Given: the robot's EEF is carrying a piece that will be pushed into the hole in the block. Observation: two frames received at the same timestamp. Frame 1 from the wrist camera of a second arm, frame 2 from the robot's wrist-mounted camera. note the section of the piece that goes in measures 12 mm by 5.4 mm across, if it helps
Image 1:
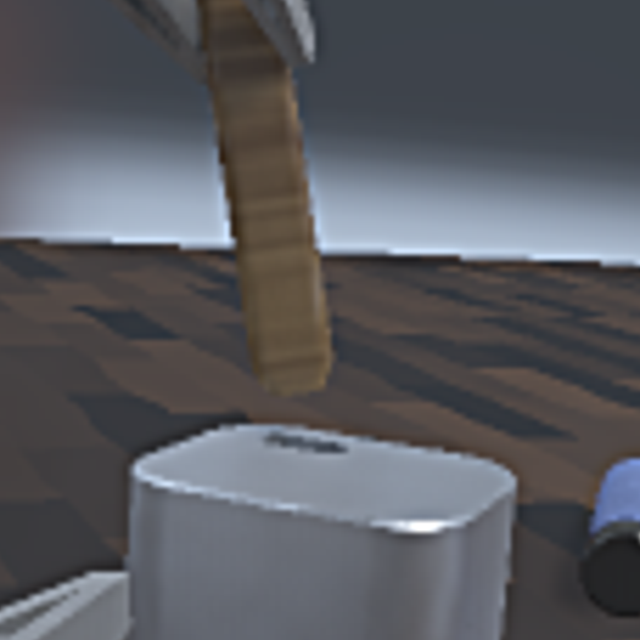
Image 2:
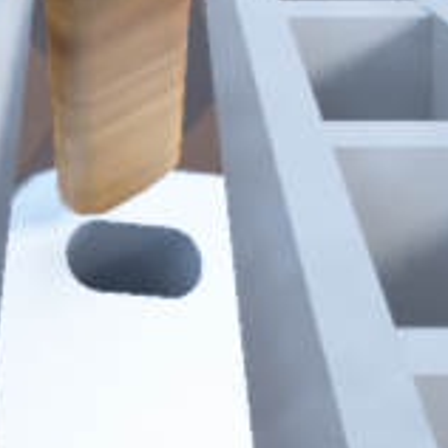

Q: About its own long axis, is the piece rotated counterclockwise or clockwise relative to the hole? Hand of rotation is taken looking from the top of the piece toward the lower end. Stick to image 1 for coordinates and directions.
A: counterclockwise
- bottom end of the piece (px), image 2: (118, 187)

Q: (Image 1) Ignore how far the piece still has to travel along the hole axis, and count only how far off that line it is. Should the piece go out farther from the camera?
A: No

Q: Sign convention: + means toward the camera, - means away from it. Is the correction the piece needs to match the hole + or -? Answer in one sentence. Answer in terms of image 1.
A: The correction is +.

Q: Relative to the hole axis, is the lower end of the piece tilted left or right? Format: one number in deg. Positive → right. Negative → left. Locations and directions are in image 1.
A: 13

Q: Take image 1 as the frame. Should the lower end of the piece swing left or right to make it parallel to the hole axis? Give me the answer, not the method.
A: left
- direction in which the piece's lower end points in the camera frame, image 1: [0.14, 0.99, 0.08]
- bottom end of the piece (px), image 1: (297, 392)
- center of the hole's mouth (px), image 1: (302, 443)
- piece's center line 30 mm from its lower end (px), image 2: (118, 31)
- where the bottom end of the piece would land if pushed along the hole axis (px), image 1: (294, 435)

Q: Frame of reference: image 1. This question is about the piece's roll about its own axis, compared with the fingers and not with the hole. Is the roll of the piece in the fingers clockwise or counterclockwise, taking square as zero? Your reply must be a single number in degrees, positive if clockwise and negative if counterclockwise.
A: -30

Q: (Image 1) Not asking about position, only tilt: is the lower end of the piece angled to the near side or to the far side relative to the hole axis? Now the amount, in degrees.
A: near side, 6°
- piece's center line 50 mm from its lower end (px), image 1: (245, 45)
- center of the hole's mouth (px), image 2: (135, 258)

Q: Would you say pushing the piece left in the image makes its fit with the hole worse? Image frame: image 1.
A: Yes
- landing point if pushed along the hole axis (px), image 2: (103, 213)
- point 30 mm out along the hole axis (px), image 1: (318, 232)
